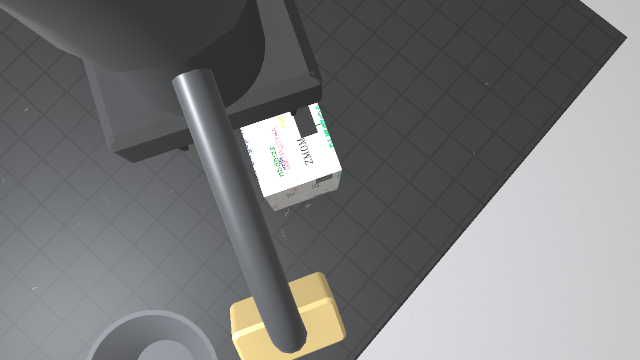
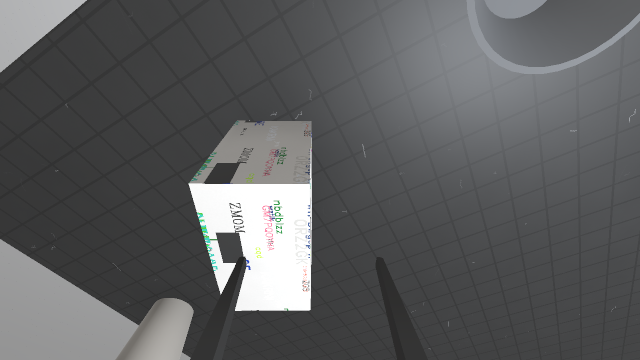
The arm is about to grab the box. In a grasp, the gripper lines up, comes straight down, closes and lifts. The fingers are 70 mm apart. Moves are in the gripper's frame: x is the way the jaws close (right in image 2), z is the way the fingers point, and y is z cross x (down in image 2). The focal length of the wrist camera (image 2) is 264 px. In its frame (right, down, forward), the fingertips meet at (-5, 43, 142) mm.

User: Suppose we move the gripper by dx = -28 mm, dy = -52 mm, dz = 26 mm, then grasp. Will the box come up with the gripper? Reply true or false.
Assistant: false
